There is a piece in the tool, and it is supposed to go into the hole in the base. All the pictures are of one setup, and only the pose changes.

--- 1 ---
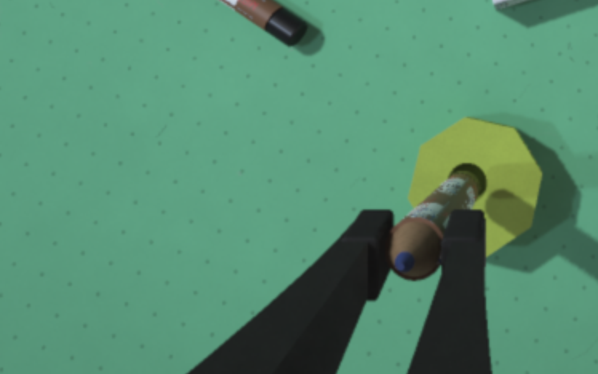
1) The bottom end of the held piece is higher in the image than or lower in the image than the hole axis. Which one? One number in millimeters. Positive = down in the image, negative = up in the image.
0
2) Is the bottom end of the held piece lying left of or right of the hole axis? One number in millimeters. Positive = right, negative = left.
0

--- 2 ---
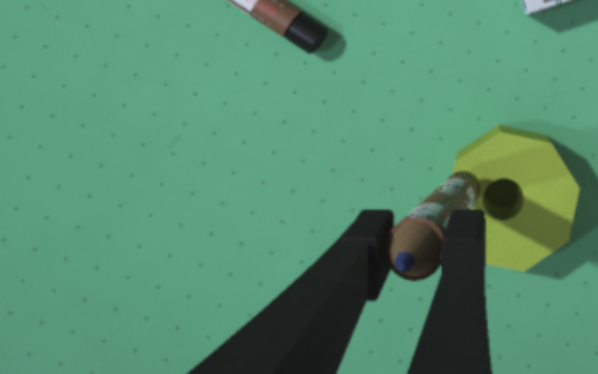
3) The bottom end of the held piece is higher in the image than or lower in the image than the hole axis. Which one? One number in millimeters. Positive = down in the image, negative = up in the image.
-7
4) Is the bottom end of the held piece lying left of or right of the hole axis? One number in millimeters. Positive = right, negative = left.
-15

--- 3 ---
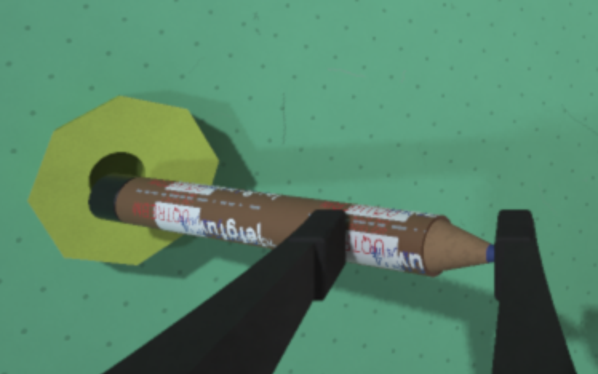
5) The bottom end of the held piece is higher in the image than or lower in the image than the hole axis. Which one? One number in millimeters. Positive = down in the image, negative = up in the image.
3
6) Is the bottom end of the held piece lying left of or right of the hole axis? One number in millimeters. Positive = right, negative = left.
-3

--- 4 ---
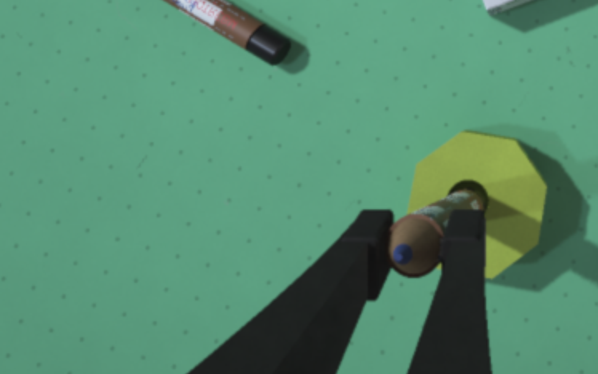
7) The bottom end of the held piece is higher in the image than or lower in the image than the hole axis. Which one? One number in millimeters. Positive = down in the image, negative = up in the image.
1
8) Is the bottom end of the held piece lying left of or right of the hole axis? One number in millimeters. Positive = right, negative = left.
1

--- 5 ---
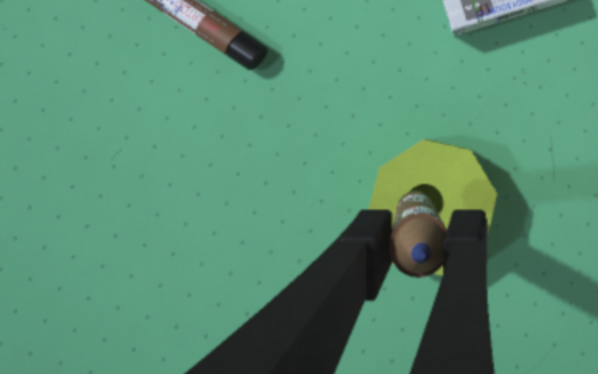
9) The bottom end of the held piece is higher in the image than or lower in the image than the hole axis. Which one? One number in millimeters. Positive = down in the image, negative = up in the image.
-1
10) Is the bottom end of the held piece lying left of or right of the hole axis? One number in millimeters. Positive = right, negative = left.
-2

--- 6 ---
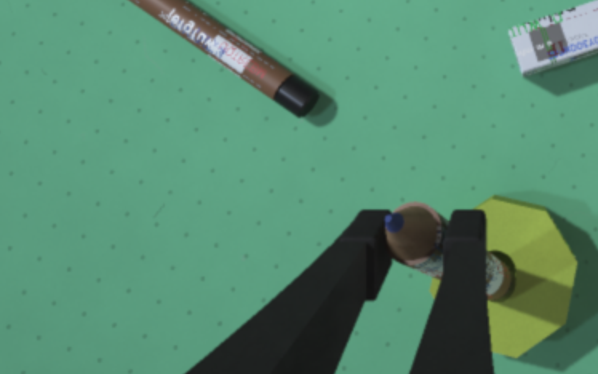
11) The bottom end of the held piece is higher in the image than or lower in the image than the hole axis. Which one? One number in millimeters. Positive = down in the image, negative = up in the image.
3
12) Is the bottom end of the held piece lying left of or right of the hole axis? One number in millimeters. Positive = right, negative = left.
1

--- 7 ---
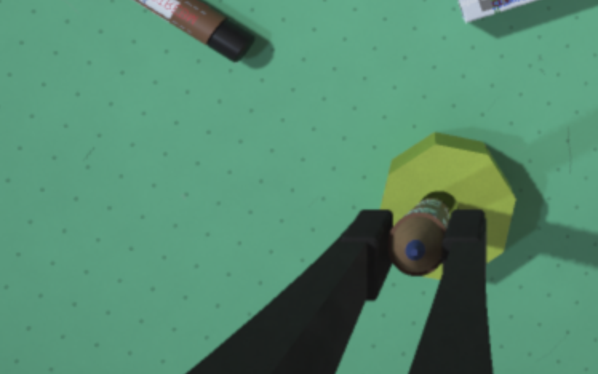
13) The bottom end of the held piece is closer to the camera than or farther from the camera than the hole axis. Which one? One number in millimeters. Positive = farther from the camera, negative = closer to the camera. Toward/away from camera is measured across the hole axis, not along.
-2
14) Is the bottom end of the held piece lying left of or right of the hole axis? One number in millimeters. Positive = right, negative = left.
-2

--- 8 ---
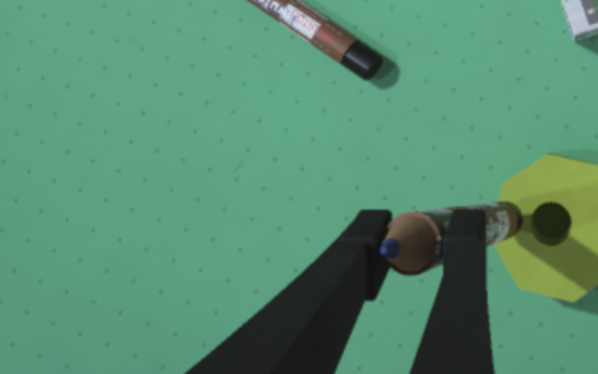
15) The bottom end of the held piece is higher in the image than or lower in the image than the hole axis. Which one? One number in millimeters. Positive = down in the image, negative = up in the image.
-3
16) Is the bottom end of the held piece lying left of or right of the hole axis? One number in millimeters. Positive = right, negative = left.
-16
